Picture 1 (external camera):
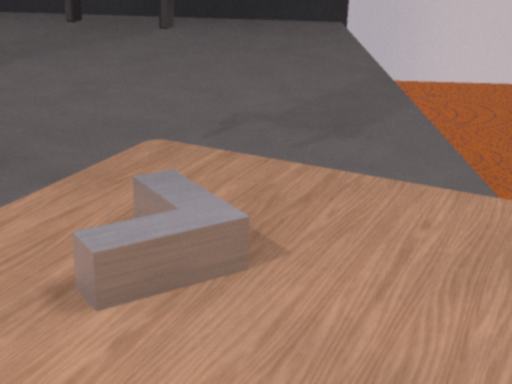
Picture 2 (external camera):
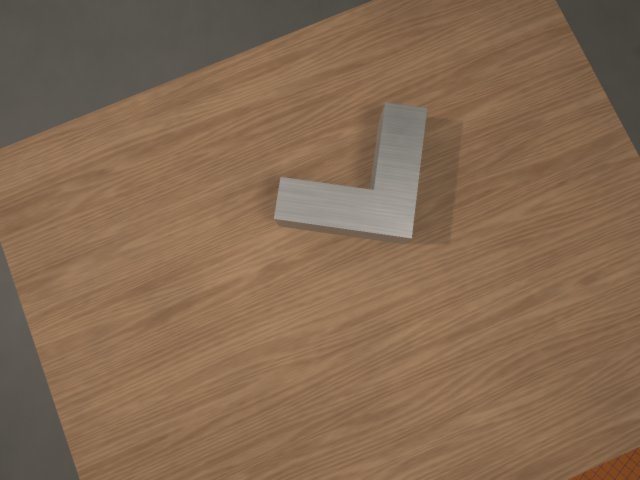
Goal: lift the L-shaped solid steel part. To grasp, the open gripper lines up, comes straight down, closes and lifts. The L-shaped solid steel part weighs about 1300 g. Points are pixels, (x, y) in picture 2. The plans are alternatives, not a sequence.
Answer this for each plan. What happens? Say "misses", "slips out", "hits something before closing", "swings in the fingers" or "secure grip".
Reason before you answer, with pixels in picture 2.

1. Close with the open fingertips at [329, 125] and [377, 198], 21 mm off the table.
Way in: a finger hits the L-shaped solid steel part at [385, 191].
Answer: hits something before closing

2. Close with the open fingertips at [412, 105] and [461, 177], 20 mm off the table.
Way in: clear.
The fingers overlap it by 14 mm from their tips.
They meet a corner or a slope.
That's too steep for friction to hold.
Answer: slips out
